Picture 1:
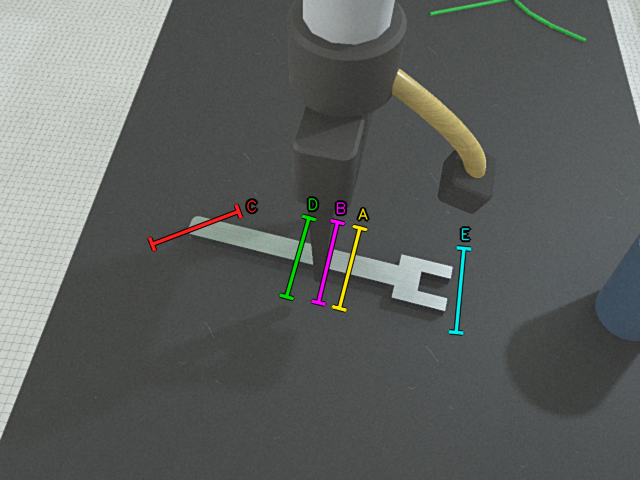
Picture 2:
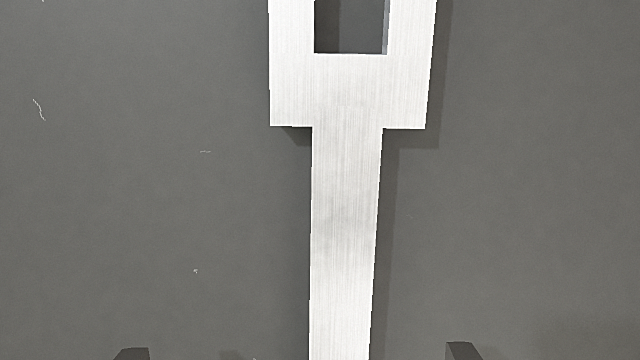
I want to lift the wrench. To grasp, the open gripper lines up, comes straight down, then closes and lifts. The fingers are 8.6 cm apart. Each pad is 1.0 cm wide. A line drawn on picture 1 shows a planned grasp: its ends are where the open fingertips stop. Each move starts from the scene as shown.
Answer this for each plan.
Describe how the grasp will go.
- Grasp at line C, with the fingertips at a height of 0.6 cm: It slips out as the fingers close.
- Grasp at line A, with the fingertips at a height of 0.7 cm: It's held firmly, and lifts cleanly.
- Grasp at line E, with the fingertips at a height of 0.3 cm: The fingers miss it, and close on air.
